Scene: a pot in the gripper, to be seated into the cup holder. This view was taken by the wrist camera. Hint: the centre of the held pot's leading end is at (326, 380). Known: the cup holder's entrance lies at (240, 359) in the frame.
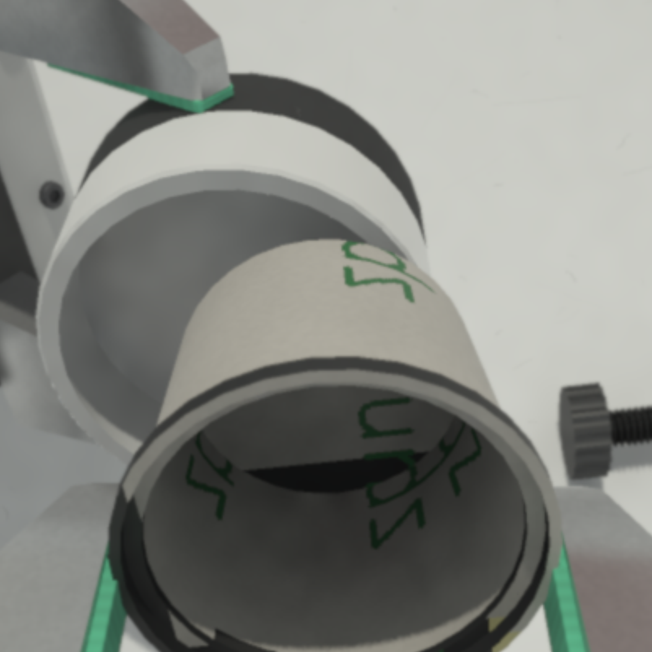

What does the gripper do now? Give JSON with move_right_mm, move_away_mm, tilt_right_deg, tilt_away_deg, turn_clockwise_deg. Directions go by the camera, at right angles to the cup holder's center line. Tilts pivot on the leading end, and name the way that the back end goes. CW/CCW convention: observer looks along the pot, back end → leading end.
{"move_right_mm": -9.6, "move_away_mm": 1.7, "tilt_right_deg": -1, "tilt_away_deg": 6, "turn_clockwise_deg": 0}
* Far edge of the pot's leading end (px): (316, 494)
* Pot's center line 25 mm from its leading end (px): (334, 528)
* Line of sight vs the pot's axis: 31.2°
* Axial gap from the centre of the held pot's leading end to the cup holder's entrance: 5.2 mm
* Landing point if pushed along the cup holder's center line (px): (326, 352)
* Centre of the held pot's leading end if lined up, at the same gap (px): (237, 387)
